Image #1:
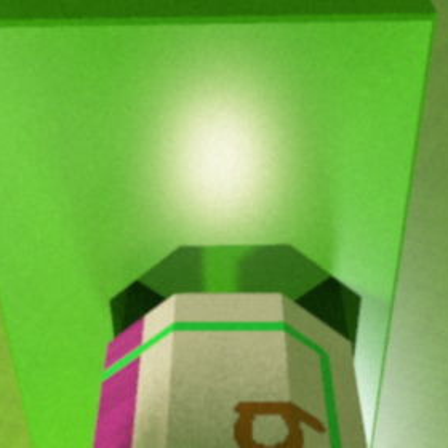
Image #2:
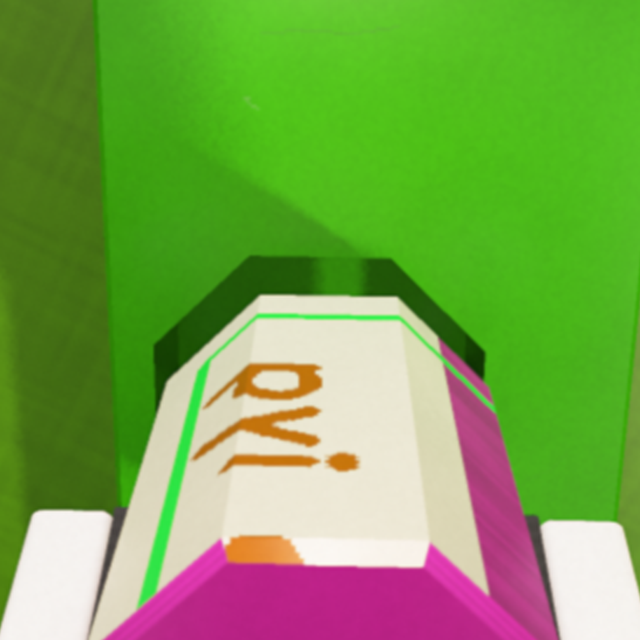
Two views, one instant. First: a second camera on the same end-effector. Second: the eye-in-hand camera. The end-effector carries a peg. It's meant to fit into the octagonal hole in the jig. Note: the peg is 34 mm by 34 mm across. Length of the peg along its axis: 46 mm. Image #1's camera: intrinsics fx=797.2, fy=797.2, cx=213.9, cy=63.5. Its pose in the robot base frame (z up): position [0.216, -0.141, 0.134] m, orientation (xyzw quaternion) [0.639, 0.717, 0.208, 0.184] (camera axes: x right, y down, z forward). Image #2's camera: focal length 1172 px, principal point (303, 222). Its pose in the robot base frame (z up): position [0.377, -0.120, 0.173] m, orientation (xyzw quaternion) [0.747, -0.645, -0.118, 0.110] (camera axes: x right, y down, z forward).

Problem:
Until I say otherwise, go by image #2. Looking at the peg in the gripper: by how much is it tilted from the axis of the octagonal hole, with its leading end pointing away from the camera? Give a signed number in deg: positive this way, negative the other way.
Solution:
0

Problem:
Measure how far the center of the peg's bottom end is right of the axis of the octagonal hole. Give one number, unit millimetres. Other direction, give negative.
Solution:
1.1

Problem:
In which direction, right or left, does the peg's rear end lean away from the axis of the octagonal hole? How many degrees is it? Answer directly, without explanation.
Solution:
0°

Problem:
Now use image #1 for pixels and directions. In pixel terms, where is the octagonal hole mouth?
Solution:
(235, 333)

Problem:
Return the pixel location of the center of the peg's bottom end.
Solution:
(228, 368)

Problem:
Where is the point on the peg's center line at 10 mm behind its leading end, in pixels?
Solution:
(229, 431)

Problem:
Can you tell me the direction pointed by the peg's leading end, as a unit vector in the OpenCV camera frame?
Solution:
[0.01, -0.53, 0.85]

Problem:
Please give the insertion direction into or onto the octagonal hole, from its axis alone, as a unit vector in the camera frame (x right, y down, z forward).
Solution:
[0.00, -0.53, 0.85]

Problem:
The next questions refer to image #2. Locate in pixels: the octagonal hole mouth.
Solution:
(318, 410)

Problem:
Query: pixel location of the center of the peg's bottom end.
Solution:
(326, 437)

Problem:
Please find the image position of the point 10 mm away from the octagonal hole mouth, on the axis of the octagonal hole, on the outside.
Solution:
(316, 455)

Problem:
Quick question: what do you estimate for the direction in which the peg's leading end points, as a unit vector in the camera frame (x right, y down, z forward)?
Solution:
[0.03, -0.32, 0.95]

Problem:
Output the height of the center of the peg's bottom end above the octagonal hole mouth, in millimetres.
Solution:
6.2 mm

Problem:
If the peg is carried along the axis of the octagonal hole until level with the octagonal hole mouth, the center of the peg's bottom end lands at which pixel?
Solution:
(327, 411)

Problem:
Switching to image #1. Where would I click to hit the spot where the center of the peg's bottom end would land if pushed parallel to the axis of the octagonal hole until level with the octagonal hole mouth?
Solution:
(228, 333)

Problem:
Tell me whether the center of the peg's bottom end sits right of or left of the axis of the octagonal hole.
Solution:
left

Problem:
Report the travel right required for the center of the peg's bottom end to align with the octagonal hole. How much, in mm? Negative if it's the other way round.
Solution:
1.1

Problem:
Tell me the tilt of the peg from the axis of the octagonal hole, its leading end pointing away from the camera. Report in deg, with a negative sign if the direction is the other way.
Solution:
0
